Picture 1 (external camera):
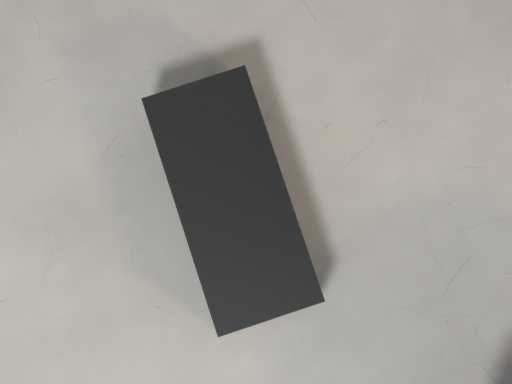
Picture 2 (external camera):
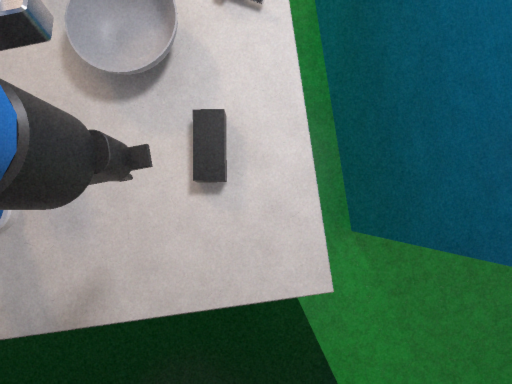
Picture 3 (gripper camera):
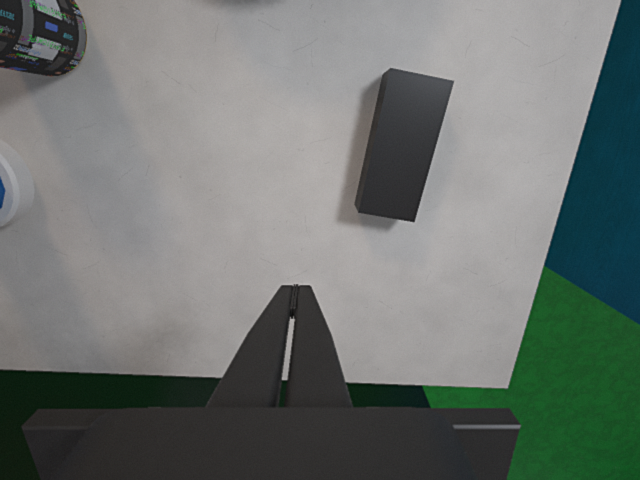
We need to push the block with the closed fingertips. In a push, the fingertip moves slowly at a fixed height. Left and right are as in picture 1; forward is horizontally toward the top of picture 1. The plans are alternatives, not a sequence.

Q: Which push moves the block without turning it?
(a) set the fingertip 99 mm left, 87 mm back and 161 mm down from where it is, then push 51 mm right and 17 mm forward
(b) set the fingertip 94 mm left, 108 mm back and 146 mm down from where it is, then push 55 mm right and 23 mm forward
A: (b)

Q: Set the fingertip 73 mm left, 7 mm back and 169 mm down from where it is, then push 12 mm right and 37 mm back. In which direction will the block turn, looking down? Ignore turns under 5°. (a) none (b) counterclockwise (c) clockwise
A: a

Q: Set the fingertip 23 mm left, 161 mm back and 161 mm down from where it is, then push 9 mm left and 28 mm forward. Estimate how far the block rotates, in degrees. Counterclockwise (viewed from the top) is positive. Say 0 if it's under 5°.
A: 0

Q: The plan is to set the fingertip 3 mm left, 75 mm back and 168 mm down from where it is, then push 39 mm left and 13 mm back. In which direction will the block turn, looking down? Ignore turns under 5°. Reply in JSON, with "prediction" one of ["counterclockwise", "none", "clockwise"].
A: {"prediction": "none"}

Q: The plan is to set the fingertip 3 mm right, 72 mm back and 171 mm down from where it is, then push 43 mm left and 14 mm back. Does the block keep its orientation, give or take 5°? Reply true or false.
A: true

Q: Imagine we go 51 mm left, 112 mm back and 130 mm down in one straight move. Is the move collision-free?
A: Yes.

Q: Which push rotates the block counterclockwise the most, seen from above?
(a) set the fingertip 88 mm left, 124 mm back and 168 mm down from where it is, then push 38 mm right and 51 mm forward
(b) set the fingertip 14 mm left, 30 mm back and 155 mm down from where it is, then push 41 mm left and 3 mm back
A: (b)
